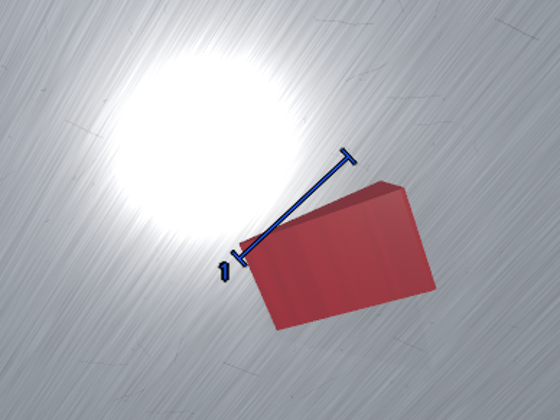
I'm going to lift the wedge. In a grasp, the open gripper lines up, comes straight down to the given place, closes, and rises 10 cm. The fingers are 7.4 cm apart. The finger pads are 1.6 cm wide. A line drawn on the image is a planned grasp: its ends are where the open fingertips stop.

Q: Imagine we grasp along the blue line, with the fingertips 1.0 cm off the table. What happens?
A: It slips out as the fingers close.
